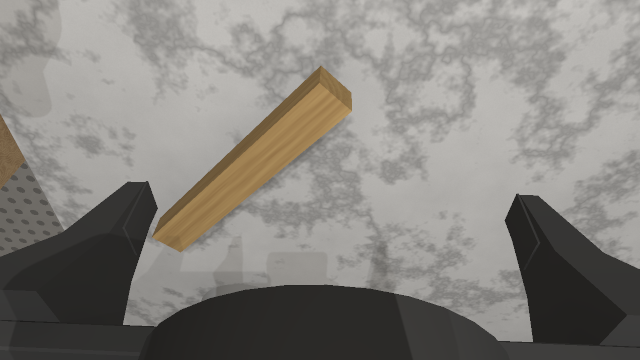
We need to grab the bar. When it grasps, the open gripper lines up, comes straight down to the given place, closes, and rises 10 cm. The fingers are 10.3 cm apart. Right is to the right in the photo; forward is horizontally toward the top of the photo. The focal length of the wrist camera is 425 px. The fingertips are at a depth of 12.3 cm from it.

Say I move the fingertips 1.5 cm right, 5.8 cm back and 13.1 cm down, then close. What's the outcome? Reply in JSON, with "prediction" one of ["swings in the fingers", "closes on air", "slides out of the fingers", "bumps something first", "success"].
{"prediction": "bumps something first"}

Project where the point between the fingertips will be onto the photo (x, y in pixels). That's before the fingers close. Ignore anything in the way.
(358, 115)

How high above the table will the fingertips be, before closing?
1.0 cm

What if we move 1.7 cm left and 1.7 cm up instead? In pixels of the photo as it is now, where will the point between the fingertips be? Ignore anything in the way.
(264, 245)

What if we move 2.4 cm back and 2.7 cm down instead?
(330, 195)

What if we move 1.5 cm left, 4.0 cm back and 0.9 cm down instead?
(287, 258)
